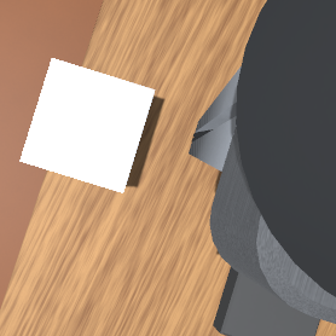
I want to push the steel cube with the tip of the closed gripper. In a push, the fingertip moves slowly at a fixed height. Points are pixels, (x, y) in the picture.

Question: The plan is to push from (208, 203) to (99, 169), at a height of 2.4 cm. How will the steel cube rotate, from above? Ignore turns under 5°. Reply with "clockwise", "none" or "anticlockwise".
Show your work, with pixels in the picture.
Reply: In the picture, it goes mostly left.
The center of mass is at (84, 128).
The push's line passes below the center of mass.
Pushing left, below the center of mass, turns it clockwise.
Answer: clockwise
